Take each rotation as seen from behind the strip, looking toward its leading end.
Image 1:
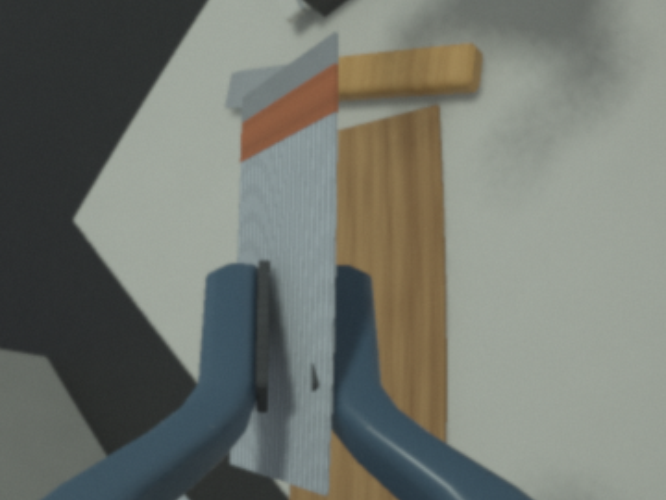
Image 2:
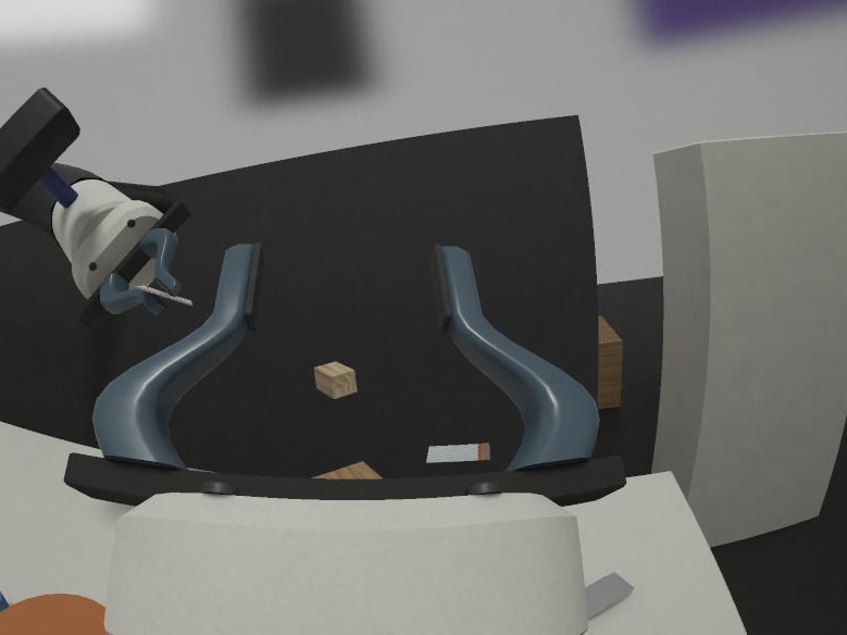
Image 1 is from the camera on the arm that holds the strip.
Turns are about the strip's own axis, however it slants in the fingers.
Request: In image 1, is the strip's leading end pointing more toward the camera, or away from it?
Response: away

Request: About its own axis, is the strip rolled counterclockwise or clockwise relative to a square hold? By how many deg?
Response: clockwise, 24°

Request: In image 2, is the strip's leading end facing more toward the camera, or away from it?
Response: toward

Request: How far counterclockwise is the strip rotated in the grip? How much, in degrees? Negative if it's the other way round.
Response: -24
